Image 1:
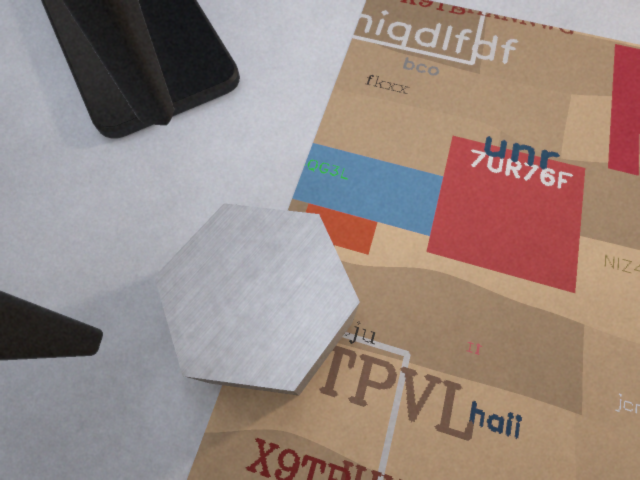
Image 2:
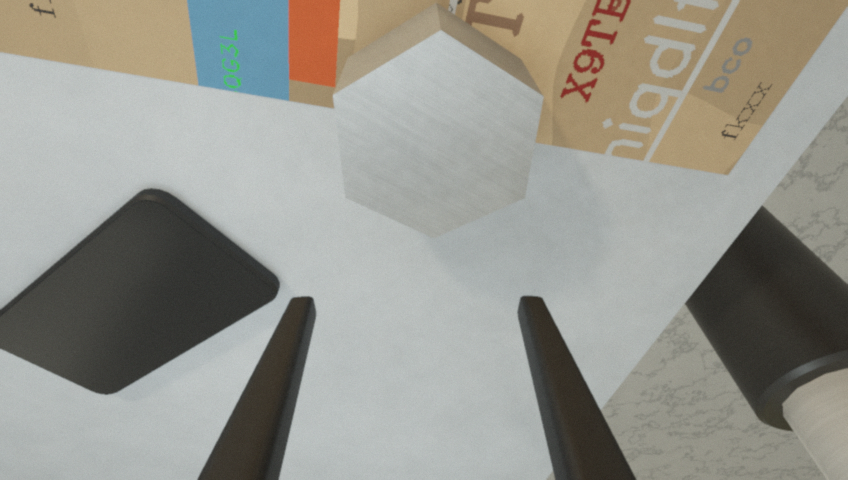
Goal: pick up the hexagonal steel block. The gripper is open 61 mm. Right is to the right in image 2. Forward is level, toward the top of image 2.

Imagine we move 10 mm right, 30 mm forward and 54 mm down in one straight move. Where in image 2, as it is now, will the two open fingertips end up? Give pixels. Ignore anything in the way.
(357, 132) and (529, 133)

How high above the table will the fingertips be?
18 mm

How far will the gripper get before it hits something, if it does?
About 43 mm

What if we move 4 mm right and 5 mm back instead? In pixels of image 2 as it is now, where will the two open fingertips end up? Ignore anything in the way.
(329, 316) and (527, 316)

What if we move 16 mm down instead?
(324, 269) and (509, 268)
